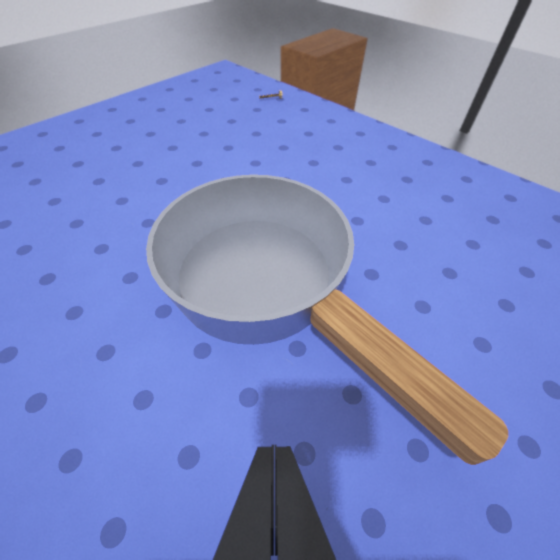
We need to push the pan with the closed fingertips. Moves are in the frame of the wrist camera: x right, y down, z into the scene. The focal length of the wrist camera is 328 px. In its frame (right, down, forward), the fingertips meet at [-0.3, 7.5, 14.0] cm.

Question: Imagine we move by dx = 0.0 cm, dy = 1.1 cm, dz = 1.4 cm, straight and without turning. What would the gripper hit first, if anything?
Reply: Nothing

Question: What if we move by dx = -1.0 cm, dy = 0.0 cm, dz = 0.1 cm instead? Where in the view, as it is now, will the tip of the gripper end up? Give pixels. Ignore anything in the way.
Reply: [250, 454]

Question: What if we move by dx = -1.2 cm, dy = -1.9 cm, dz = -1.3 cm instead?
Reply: [243, 425]
